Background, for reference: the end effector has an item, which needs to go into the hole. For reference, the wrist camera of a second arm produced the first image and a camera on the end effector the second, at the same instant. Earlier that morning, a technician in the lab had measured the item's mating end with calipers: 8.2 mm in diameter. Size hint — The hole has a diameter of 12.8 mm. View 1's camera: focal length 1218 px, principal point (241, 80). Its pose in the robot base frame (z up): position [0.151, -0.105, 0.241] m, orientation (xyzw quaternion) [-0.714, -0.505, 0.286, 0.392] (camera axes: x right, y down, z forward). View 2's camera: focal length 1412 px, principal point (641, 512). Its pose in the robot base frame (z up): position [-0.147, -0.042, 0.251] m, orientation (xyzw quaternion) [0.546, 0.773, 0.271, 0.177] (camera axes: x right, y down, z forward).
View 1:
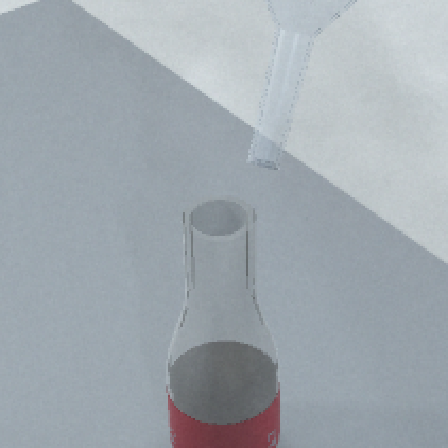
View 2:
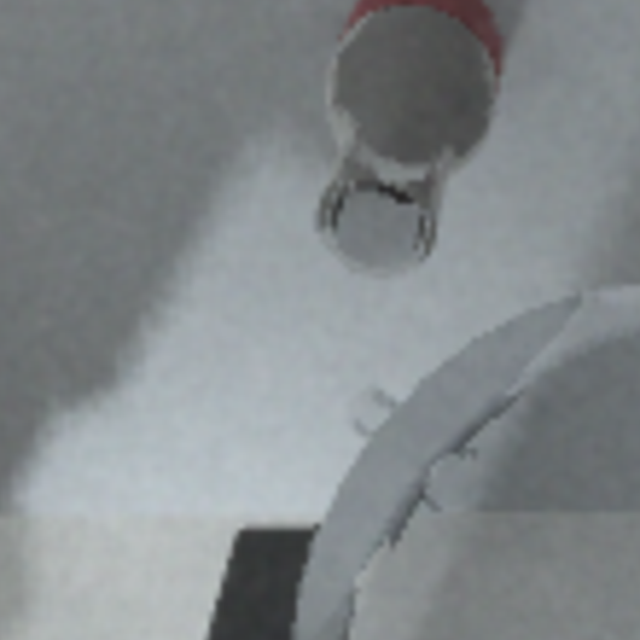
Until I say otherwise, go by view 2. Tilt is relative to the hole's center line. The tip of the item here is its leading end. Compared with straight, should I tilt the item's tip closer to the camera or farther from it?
Closer to the camera.

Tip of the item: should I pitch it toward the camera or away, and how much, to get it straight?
Toward, 23°

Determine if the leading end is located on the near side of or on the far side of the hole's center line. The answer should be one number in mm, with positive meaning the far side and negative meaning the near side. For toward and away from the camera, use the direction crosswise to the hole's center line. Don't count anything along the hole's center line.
14.7

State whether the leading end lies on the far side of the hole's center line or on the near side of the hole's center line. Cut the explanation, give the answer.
Far side
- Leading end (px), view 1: (263, 165)
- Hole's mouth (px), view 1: (218, 217)
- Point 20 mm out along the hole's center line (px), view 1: (216, 143)
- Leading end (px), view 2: (368, 411)
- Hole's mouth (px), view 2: (376, 225)
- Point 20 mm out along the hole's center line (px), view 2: (357, 297)
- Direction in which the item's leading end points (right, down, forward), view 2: [-0.51, -0.34, 0.79]
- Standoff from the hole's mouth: 22.8 mm
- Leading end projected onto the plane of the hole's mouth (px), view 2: (389, 323)
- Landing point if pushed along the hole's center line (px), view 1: (263, 252)

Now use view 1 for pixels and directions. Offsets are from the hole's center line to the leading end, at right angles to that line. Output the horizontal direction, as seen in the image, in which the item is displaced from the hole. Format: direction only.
right
